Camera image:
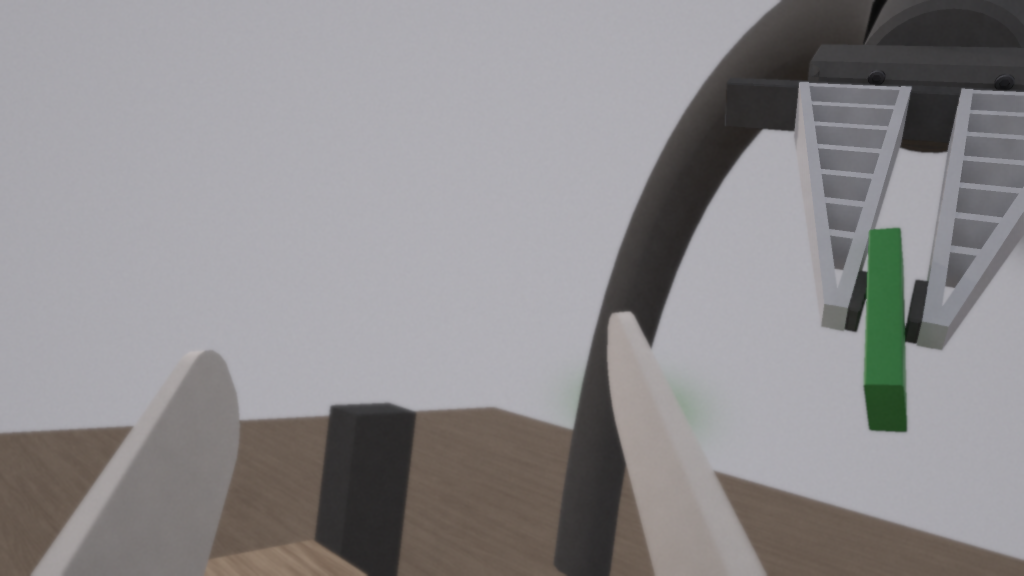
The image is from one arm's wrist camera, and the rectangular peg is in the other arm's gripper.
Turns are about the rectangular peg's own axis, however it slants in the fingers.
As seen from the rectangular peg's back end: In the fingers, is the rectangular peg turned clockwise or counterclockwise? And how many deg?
Clockwise, 11°
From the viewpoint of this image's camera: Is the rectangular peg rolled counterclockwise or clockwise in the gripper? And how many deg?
Counterclockwise, 11°
